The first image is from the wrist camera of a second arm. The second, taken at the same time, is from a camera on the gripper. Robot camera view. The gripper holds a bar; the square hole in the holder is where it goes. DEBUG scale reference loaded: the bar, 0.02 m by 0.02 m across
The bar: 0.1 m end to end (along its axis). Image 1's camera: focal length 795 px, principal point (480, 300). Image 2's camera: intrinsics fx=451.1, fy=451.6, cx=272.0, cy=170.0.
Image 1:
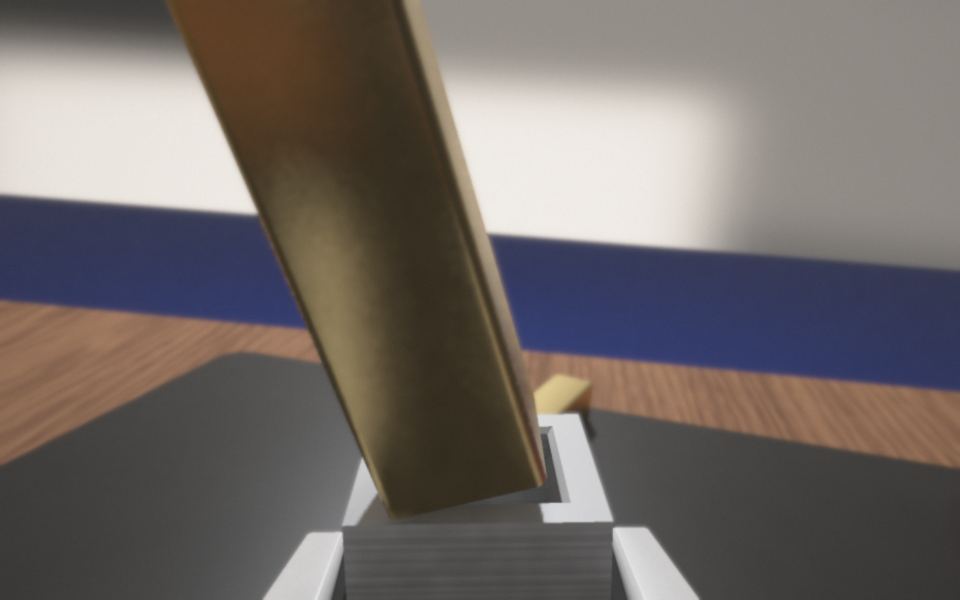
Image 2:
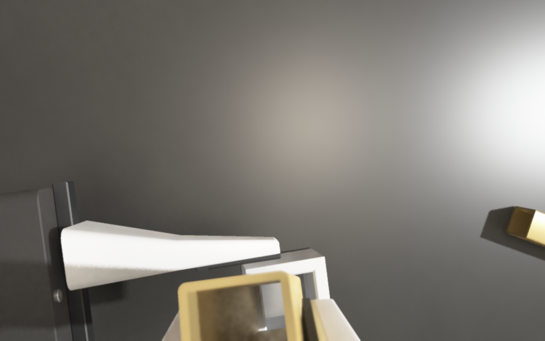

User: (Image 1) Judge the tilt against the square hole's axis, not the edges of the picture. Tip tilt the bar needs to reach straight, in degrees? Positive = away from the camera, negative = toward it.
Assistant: -13°
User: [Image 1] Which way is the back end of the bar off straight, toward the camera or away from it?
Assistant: Toward the camera, by 13°.
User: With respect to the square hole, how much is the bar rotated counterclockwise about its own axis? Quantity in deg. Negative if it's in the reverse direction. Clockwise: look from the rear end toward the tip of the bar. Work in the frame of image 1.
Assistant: -1
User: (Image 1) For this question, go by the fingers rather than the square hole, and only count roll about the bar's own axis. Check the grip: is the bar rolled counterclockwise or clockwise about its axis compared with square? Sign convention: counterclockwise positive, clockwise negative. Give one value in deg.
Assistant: 5
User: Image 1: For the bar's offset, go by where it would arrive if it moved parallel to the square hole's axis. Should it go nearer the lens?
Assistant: No
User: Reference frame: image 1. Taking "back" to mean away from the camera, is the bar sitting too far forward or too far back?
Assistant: too far forward
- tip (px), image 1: (465, 450)
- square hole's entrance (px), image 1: (476, 461)
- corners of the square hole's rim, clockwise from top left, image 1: (405, 430), (547, 428), (563, 499), (391, 502)
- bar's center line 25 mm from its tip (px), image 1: (407, 285)
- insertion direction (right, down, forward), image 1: [0.01, 0.97, 0.26]
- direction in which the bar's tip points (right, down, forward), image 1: [0.26, 0.85, 0.45]
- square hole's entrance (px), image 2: (290, 303)
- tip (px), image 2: (277, 305)
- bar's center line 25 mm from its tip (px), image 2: (272, 309)
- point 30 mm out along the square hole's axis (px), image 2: (309, 328)
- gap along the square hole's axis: 5 mm
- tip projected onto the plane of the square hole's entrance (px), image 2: (275, 302)
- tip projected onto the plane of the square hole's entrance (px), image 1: (466, 482)
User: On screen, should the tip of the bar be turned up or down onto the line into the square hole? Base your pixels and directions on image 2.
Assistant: up
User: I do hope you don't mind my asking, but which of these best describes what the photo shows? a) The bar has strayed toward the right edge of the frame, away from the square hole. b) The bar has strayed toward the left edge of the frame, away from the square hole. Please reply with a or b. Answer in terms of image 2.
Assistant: b
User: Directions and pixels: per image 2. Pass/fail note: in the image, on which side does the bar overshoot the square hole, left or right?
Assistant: Left
